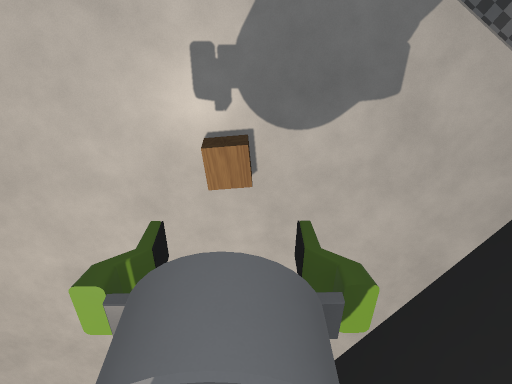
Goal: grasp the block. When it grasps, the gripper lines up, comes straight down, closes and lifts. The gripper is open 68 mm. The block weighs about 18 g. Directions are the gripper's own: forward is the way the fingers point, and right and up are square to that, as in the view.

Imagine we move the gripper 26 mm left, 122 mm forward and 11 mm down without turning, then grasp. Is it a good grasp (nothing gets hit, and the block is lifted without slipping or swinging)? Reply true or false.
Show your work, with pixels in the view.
Open fingertips: (166, 155) and (247, 155)
Their height above the table: 8 mm
Way in: a finger hits the block at (248, 149).
Answer: false
